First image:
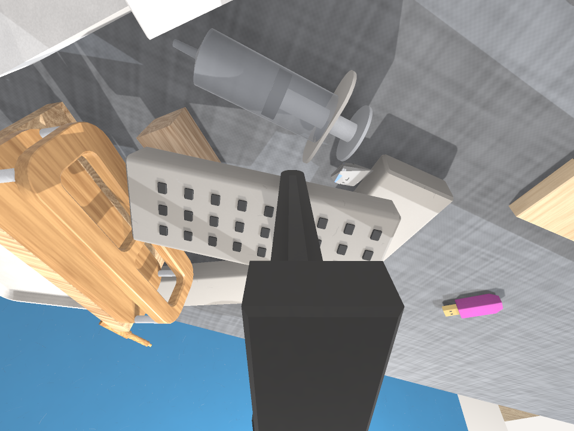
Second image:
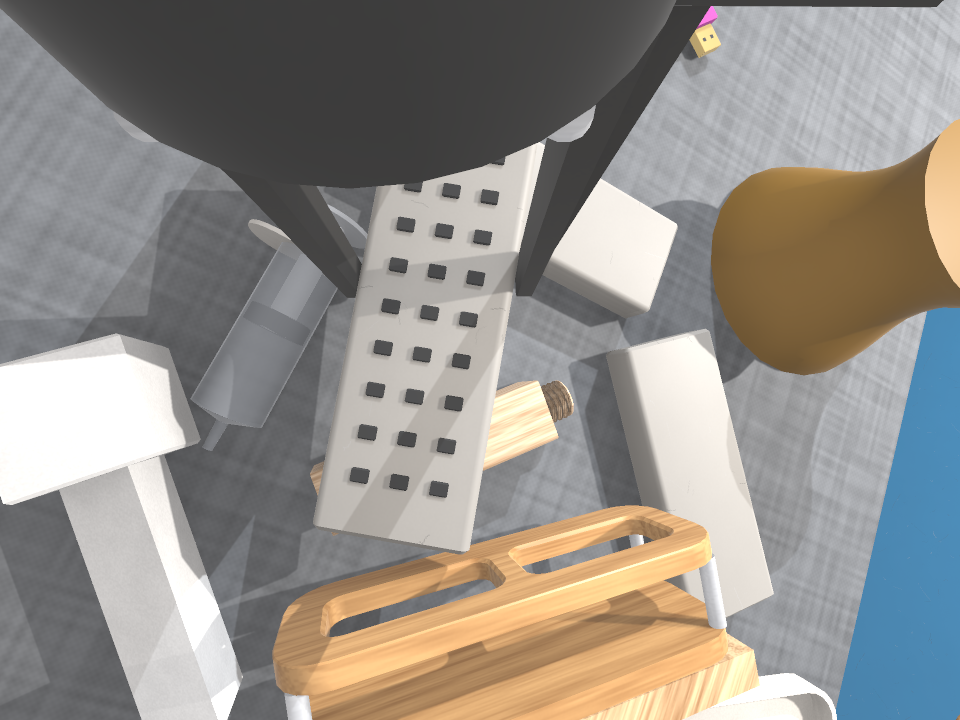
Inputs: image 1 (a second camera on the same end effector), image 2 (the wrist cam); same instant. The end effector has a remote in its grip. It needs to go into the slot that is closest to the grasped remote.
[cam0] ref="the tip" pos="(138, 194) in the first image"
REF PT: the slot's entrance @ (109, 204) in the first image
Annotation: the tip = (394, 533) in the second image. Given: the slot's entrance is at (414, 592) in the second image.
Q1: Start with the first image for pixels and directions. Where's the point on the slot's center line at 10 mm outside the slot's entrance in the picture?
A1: (126, 203)
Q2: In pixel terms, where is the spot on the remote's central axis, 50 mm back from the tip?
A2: (238, 216)
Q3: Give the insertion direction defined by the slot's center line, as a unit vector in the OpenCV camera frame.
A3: [-0.98, 0.06, 0.19]
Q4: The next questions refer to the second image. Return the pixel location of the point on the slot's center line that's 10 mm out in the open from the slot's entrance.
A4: (409, 557)
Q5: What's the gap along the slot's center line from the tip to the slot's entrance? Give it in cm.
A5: 1.70 cm
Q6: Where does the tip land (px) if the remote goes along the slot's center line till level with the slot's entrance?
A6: (403, 591)
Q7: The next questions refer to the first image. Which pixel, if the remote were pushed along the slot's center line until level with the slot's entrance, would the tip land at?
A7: (108, 196)
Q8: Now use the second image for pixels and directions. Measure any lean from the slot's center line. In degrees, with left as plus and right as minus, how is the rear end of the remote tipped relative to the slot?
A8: -19°
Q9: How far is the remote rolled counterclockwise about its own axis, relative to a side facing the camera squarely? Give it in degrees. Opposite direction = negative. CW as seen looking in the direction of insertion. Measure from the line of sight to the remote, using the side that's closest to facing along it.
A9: -7
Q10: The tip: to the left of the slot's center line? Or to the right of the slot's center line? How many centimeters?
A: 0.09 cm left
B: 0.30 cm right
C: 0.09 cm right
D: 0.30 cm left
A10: D
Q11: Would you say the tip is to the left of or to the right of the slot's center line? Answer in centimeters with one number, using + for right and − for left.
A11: -0.30
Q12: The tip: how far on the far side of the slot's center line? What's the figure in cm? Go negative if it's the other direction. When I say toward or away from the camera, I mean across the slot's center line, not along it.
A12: 0.24
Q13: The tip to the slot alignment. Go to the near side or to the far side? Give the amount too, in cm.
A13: Near side, 0.24 cm
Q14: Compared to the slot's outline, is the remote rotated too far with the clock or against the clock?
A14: with
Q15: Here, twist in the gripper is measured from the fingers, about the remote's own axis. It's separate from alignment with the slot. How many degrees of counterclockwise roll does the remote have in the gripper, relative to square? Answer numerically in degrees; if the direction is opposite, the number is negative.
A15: -1
